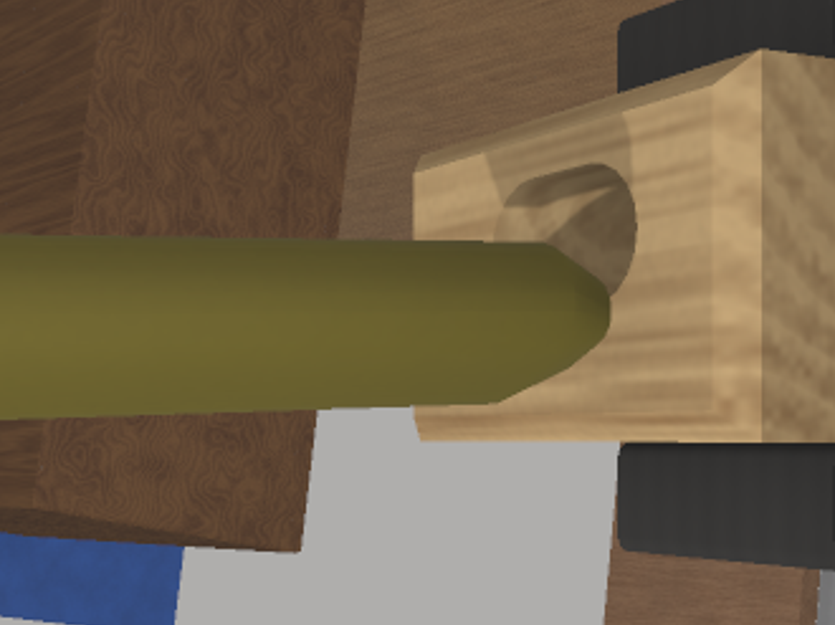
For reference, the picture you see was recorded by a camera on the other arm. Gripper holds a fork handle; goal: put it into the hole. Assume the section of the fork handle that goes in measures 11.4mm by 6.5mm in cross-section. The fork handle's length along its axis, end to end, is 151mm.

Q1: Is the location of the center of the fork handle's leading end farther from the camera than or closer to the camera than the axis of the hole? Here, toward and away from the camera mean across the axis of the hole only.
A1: closer
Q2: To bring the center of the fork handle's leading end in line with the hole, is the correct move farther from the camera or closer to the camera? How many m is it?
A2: 0.0056 m farther
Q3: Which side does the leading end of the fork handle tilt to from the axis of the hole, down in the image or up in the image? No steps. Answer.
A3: up
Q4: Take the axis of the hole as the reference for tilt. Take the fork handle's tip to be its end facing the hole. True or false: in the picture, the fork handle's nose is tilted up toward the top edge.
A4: True
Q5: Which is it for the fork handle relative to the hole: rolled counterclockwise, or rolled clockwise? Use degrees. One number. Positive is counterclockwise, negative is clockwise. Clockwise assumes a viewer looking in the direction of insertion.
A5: 24.6
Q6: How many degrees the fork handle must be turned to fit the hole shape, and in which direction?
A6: 24.6° clockwise
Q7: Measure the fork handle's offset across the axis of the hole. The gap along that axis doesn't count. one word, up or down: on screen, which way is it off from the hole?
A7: down
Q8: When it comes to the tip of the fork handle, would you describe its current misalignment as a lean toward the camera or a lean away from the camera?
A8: Toward
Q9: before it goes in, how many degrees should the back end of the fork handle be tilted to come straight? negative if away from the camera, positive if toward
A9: +1.9°
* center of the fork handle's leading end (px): x=573, y=324
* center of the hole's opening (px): x=559, y=242
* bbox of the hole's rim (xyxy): [492, 163, 636, 315]
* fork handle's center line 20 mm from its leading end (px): x=248, y=328
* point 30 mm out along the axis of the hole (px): x=90, y=211
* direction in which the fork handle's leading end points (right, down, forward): [0.93, -0.04, 0.36]
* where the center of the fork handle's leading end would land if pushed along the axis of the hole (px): x=615, y=326
